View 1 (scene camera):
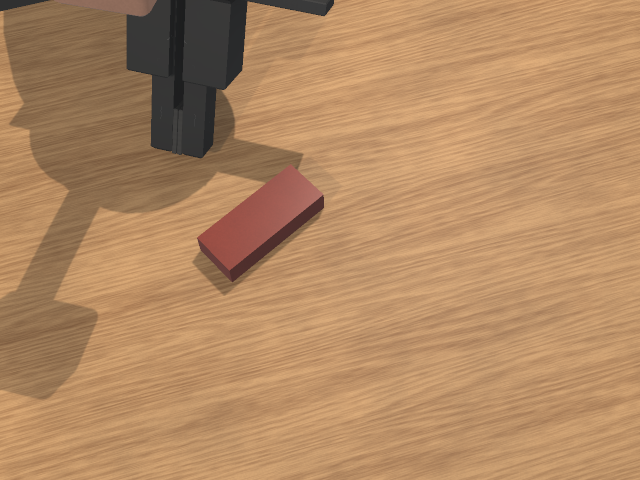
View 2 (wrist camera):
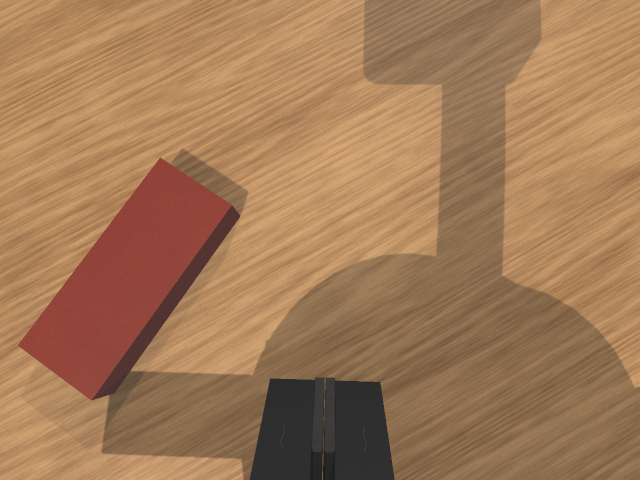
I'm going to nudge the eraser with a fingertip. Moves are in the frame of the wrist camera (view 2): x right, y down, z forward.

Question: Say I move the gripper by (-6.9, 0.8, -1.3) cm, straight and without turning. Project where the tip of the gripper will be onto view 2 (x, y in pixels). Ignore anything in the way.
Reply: (31, 454)

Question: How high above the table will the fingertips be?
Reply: 1.9 cm

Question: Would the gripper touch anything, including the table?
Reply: No.
